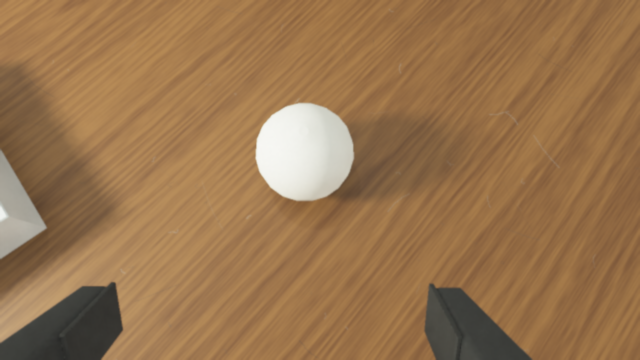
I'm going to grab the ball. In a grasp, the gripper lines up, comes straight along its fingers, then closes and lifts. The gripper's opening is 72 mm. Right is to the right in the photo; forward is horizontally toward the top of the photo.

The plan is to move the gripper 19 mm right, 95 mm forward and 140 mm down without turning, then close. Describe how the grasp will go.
A finger hits the ball on the way in.
